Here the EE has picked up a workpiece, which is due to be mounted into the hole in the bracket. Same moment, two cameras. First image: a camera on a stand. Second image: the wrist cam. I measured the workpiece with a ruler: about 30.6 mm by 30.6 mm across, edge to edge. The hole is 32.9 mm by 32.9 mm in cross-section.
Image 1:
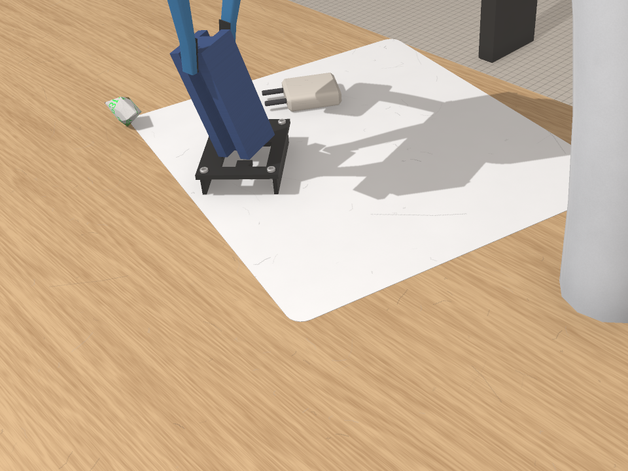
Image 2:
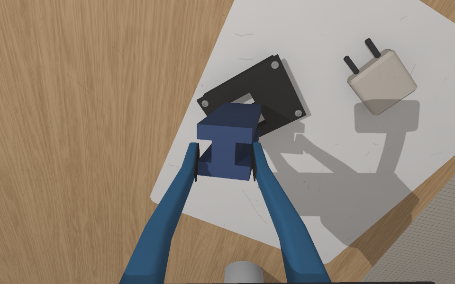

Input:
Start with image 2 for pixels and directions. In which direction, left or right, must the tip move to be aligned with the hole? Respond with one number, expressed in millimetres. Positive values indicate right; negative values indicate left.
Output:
-0.6

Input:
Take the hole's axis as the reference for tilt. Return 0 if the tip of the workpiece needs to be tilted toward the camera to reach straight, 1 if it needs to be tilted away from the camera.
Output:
0

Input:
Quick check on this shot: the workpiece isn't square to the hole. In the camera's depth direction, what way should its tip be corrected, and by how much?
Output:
Toward the camera, 13°

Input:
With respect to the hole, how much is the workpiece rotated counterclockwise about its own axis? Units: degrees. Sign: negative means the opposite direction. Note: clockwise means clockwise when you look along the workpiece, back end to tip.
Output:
-31

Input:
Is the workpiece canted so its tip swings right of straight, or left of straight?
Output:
Right

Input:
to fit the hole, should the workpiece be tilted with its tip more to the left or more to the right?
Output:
left

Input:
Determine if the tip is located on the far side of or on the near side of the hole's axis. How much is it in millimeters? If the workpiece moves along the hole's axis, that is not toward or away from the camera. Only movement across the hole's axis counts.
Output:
0.8 mm to the far side

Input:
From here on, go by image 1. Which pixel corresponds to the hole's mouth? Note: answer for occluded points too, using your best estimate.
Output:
[246, 154]

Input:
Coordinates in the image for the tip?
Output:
[246, 145]

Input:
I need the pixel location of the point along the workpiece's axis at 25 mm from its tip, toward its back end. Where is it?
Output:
[233, 116]

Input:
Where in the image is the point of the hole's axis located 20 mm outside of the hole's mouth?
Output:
[243, 129]

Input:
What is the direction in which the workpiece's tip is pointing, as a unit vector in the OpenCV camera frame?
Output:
[0.33, 0.77, 0.55]

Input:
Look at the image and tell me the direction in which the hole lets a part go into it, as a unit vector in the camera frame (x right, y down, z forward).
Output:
[0.07, 0.80, 0.60]

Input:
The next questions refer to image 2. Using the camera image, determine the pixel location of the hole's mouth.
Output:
[241, 116]

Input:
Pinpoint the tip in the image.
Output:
[242, 121]

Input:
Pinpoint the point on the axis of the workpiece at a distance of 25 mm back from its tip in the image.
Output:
[238, 127]

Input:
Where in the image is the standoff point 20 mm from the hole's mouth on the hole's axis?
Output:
[241, 126]

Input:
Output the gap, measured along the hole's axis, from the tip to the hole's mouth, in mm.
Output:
7.1

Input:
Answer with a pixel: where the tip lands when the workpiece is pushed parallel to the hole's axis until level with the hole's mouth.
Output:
[242, 117]

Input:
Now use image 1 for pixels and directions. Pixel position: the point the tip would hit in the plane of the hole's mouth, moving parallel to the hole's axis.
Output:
[247, 154]
